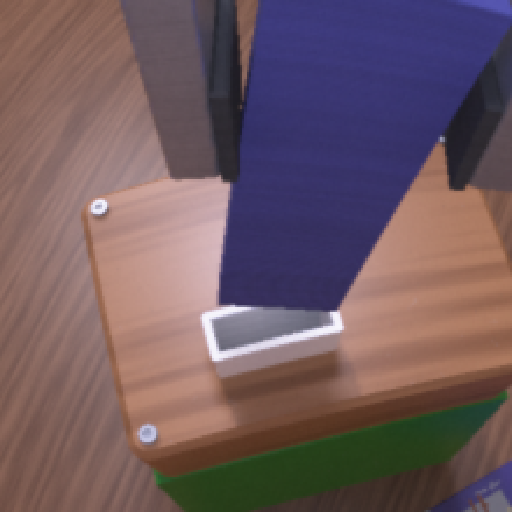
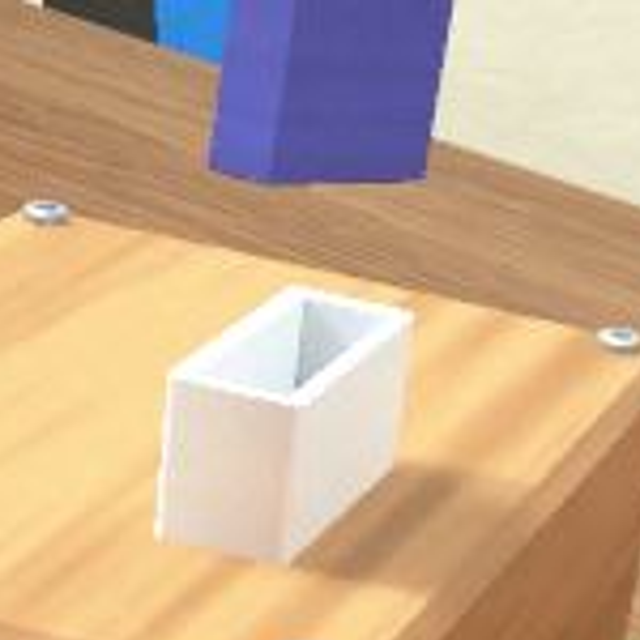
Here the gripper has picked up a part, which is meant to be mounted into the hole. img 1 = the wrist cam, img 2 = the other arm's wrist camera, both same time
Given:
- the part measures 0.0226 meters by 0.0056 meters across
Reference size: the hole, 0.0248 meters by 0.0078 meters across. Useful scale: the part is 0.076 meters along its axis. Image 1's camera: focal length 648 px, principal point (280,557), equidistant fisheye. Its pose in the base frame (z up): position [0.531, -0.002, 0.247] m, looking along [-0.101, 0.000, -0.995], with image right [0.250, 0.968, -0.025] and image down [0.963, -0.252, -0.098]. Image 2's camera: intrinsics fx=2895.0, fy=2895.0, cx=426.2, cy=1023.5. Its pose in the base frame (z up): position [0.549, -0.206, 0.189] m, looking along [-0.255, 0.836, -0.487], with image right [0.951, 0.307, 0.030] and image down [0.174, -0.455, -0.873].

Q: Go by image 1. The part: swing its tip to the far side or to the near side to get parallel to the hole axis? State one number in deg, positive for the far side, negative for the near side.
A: 2
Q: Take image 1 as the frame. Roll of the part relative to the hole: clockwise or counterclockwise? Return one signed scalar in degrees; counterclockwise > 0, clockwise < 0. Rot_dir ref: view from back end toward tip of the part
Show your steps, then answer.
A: Across its tip, its midline runs from (218,293) to (335,299)
Matched to the hole, that would run from (219,306) to (333,286)
So it's rolled about 15° clockwise
Final answer: -15
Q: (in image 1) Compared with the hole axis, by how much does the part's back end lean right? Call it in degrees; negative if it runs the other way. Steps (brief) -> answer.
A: Tip at (277,295)
50 mm back along its center line: (334,133)
If it were straight, that would be at (276,139)
The difference has a component of 59.1 px right
At about 8.37 px/mm, that's 59.1 / 8.37 = 7.1 mm
Its back end leans asin(7.1 / 50) = 8° that way, so its tip points left
Final answer: 8
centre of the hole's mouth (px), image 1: (272,321)
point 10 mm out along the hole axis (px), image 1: (271,303)
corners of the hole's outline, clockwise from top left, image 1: (210,319), (324,291), (334,324), (218,352)
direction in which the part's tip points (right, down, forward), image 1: [-0.14, 0.03, 0.99]
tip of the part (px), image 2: (319,176)
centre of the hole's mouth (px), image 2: (296,342)
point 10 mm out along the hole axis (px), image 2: (309,218)
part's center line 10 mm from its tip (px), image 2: (339,43)
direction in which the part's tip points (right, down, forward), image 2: [-0.17, 0.91, 0.39]
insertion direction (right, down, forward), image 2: [-0.13, 0.85, 0.51]
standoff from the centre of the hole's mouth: 13.1 mm
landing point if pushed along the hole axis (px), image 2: (301,338)
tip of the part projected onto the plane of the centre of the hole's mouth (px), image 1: (277,319)
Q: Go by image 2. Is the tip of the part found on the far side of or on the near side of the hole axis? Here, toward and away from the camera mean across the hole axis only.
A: far side
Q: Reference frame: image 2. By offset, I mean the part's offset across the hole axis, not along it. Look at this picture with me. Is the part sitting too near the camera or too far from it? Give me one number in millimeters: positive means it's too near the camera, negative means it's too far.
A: -1.2 mm
